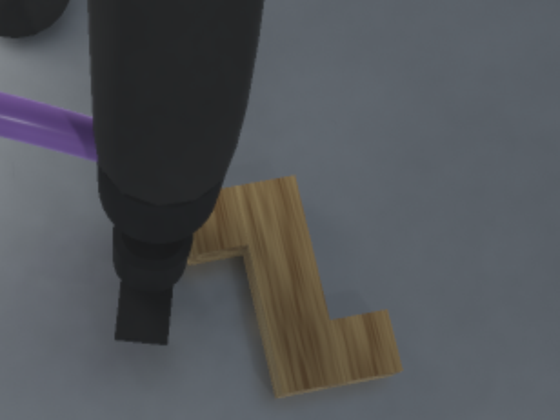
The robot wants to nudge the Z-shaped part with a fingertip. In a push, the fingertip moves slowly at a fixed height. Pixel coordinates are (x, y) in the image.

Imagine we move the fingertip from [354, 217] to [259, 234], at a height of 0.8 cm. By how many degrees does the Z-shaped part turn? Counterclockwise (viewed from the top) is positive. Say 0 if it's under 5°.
24
